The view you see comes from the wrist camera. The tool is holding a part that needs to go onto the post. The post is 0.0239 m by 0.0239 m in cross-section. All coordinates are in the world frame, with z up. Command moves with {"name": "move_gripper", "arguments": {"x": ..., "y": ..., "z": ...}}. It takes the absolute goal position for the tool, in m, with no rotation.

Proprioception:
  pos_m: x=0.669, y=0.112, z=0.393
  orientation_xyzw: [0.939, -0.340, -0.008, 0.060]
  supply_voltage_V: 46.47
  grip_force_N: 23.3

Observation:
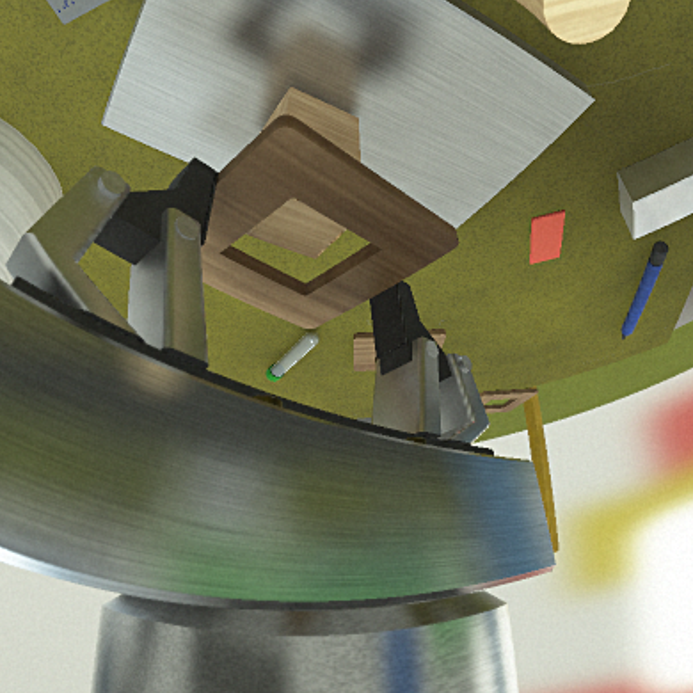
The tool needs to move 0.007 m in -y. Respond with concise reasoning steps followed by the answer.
Now at x=0.669, y=0.112, z=0.393
Move by x=0.000, y=-0.007, z=0.000
x: 0.669 + 0.000 = 0.669
y: 0.112 - 0.007 = 0.105
z: 0.393 + 0.000 = 0.393
=> {"name": "move_gripper", "arguments": {"x": 0.669, "y": 0.105, "z": 0.393}}
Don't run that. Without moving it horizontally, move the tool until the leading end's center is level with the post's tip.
{"name": "move_gripper", "arguments": {"x": 0.669, "y": 0.112, "z": 0.387}}
